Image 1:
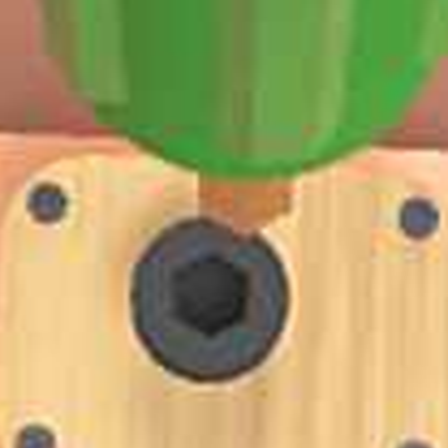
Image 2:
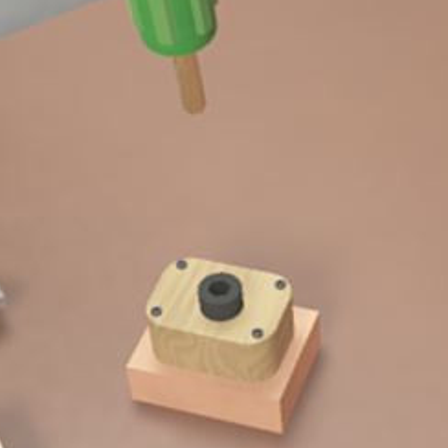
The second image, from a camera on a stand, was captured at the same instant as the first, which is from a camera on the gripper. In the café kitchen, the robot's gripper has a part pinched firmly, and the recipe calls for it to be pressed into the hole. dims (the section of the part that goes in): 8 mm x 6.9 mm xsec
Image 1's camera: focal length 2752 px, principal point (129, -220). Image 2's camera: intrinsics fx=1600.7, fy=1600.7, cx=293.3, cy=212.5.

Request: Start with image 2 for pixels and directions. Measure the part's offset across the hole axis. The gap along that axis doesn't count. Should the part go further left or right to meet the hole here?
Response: right
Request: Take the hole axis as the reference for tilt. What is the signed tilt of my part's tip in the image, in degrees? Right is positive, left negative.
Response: 3.0°
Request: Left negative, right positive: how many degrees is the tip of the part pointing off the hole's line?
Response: 3.0°
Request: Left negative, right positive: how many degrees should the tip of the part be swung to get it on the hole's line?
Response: -3.0°
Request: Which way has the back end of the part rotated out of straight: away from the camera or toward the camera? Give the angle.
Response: Toward the camera, 10.2°
